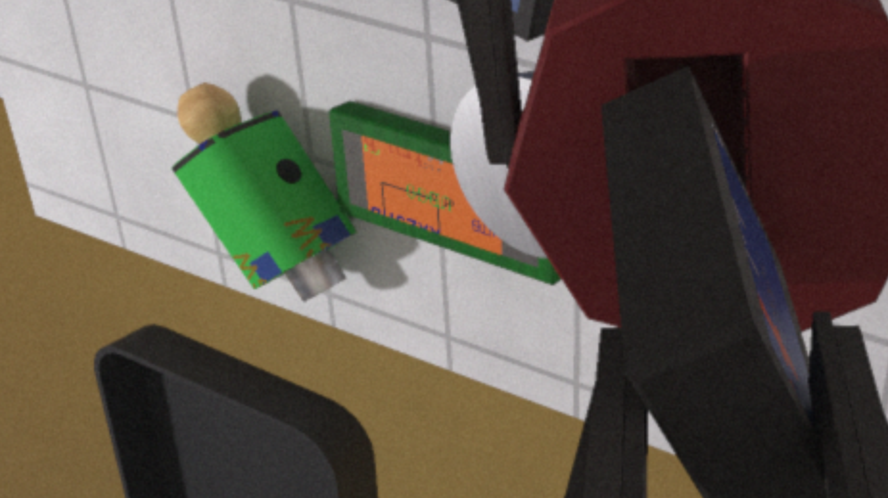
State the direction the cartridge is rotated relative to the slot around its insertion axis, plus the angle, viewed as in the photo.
counterclockwise, 20.6°
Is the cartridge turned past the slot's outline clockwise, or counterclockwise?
counterclockwise
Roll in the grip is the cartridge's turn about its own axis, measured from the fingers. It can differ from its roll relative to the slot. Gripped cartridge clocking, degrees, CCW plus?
+23.8°
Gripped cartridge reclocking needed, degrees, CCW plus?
-23.8°
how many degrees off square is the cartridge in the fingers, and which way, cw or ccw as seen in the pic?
23.8° ccw
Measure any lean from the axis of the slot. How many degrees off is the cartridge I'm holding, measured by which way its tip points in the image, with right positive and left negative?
-4.4°
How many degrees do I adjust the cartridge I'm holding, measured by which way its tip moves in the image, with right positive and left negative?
4.4°
